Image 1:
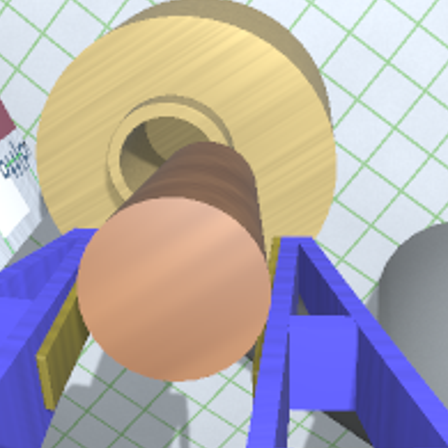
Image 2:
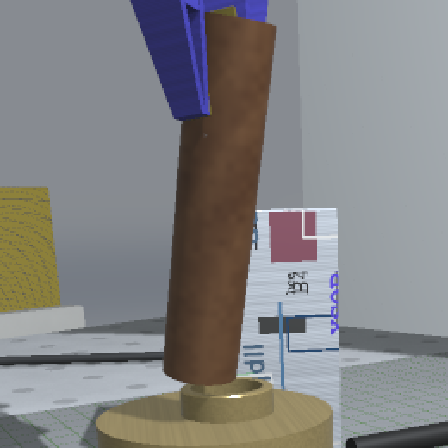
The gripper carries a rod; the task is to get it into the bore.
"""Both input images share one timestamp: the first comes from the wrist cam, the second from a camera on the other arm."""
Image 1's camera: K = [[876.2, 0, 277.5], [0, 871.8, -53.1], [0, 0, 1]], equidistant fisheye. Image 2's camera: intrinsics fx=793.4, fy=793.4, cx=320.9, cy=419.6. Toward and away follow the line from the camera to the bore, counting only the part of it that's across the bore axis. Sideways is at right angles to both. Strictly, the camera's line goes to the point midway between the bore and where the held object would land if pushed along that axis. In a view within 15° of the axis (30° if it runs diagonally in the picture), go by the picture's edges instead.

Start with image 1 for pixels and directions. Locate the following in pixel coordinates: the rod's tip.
(206, 190)
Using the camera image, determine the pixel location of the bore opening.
(168, 164)
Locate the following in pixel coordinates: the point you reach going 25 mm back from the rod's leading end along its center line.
(200, 209)
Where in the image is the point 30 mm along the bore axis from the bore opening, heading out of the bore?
(140, 218)
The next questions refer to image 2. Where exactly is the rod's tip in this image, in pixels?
(199, 372)
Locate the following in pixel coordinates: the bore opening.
(226, 386)
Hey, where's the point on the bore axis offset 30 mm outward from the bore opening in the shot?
(220, 271)
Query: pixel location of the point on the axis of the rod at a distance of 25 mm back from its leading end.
(209, 275)
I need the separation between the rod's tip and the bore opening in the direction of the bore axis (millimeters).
5.2
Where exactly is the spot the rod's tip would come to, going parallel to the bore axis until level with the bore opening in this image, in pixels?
(200, 391)
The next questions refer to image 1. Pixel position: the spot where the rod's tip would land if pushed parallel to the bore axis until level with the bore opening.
(209, 181)
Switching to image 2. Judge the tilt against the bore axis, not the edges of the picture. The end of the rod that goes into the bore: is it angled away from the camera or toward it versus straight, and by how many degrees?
Away from the camera, 9.1°
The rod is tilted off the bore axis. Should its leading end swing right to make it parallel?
yes
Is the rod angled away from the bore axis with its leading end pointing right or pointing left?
left
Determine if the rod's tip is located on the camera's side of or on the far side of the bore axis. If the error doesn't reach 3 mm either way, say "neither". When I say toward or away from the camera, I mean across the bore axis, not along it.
camera's side
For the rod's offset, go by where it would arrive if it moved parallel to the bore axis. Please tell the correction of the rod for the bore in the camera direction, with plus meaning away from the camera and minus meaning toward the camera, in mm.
+5.5 mm
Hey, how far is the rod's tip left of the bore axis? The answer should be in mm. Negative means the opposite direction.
6.7
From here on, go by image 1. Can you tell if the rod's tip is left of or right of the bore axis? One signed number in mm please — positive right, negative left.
8.7
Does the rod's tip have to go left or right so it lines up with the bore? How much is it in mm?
8.7 mm left
